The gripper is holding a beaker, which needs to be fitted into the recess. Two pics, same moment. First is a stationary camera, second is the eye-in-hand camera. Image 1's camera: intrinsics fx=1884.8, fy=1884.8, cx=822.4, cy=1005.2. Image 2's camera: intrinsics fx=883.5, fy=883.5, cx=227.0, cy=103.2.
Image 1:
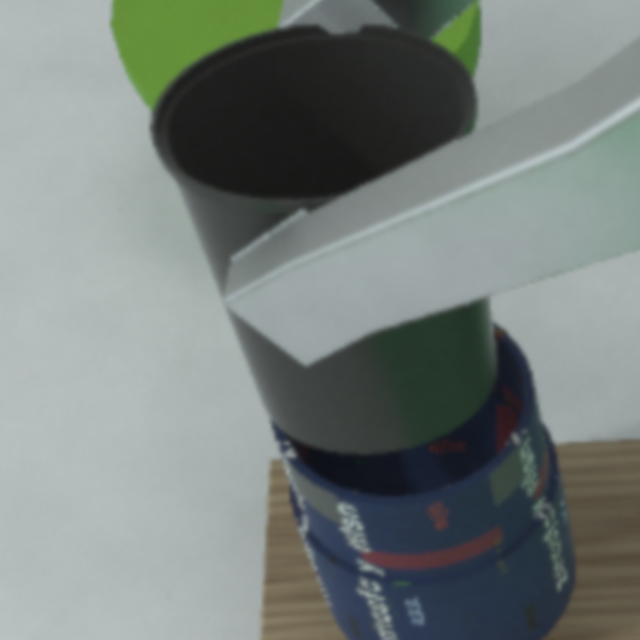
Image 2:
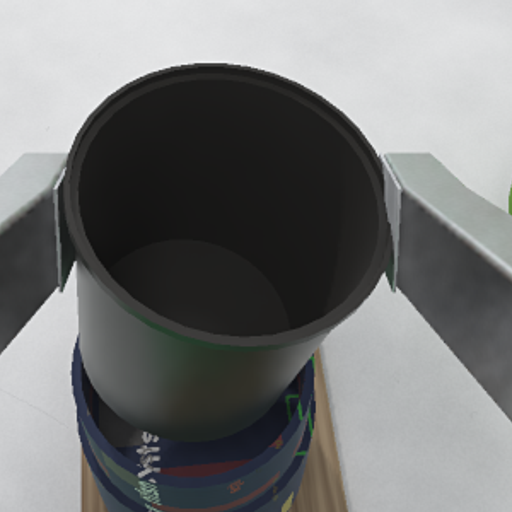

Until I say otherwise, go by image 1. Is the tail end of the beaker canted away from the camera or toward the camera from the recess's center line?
Away

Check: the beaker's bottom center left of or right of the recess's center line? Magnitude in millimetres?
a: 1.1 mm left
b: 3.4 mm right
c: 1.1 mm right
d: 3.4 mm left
d

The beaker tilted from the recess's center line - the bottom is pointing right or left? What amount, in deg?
Left, 2 deg

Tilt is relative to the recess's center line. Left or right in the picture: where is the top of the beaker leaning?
Right

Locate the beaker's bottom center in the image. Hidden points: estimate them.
(378, 375)

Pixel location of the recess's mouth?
(402, 398)

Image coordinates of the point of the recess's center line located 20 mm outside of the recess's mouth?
(383, 329)

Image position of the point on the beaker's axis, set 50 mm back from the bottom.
(324, 148)

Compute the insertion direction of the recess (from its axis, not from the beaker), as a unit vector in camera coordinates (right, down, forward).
[-0.01, 0.41, 0.91]

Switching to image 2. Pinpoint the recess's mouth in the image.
(193, 360)

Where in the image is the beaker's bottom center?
(188, 332)

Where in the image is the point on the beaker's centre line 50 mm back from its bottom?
(226, 212)

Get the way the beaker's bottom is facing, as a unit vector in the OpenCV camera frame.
[-0.17, 0.63, 0.76]

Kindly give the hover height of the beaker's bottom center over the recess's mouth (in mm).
7.9 mm

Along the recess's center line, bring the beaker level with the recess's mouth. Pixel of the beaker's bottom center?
(189, 346)

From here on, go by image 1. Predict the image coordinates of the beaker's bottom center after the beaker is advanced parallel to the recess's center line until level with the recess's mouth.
(386, 401)
